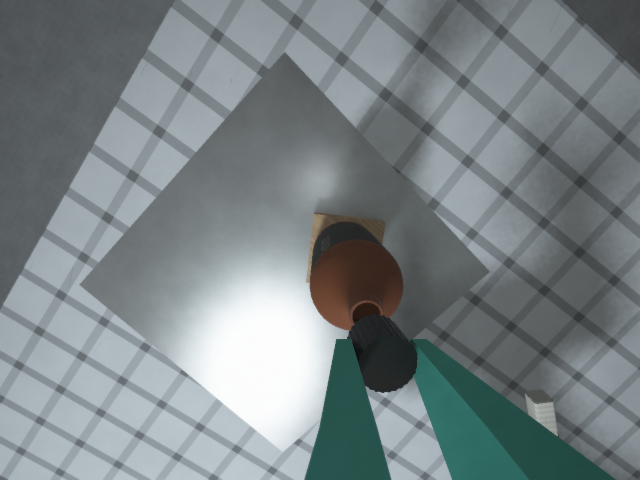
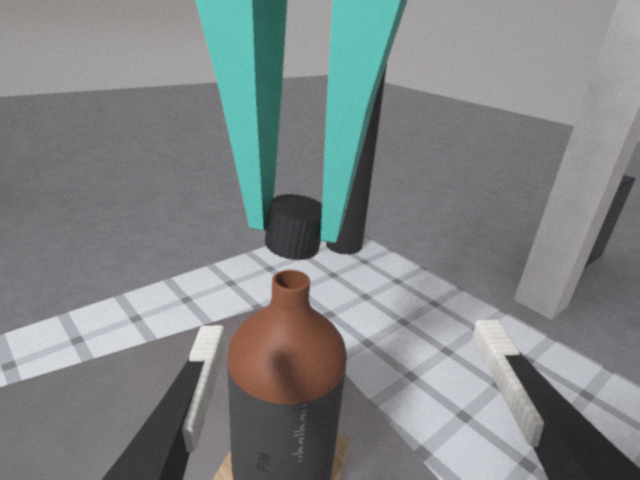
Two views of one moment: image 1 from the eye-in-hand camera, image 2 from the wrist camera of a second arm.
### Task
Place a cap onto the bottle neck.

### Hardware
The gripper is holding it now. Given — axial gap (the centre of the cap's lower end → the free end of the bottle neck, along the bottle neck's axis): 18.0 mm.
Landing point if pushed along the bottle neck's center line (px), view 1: (366, 319)
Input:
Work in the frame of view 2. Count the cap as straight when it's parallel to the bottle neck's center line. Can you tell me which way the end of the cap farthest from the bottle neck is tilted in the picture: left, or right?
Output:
Right
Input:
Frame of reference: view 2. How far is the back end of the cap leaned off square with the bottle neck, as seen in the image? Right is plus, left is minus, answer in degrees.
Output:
7°
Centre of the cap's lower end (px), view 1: (373, 339)
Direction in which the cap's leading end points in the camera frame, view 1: [-0.12, -0.19, 0.97]
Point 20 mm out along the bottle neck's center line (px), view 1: (374, 338)
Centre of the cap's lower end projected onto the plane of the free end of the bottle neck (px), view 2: (290, 281)
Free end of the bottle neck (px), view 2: (291, 279)
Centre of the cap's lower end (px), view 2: (291, 244)
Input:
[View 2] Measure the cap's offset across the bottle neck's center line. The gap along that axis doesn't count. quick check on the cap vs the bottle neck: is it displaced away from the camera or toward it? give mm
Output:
toward the camera, 1.7 mm
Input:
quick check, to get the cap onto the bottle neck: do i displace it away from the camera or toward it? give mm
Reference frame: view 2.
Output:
away from the camera, 1.7 mm
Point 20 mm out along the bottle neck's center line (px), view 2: (293, 238)
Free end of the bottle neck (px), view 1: (366, 316)
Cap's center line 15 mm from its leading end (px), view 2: (298, 212)
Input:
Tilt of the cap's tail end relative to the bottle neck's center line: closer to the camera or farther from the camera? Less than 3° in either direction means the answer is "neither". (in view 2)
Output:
neither
